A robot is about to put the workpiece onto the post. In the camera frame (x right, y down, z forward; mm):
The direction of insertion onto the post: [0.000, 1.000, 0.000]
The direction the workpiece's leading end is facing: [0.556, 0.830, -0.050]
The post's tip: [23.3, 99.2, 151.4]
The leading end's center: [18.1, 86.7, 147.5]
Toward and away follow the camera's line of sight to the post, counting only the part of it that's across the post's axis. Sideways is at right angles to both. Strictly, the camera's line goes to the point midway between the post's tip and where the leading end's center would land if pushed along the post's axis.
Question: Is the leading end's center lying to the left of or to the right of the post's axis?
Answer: left
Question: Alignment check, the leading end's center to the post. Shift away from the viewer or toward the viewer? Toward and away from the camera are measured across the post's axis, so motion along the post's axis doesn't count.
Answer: away
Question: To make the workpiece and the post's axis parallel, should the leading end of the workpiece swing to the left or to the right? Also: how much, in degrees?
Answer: 34° left
